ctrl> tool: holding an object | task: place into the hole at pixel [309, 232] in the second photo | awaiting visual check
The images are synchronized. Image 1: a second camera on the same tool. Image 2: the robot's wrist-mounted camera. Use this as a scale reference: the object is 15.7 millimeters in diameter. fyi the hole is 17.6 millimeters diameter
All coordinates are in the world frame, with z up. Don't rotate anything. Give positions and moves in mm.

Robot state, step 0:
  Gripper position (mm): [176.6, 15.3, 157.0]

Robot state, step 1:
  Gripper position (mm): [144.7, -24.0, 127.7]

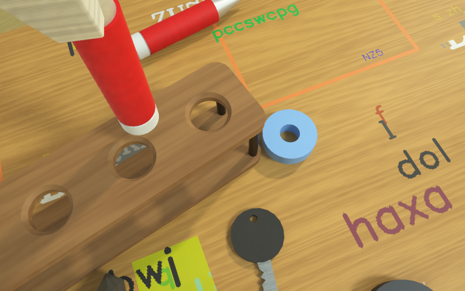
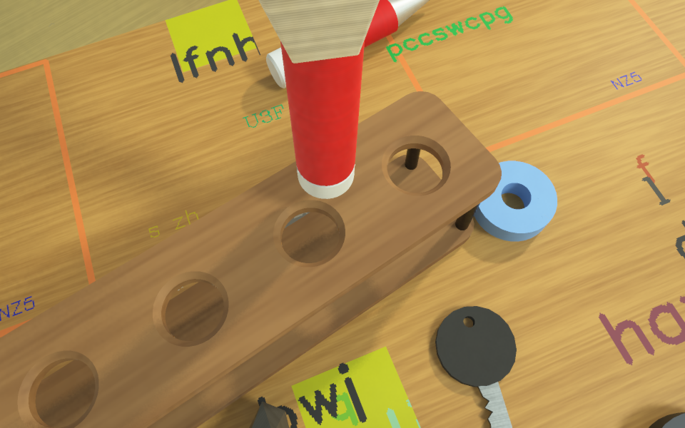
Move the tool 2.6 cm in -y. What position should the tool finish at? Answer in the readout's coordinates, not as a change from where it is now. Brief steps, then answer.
Now at [144.7, -24.0, 127.7]
Move by [0.0, -26.0, 0.0]
x: 144.7 + 0.0 = 144.7
y: -24.0 - 26.0 = -50.0
z: 127.7 + 0.0 = 127.7
=> [144.7, -50.0, 127.7]
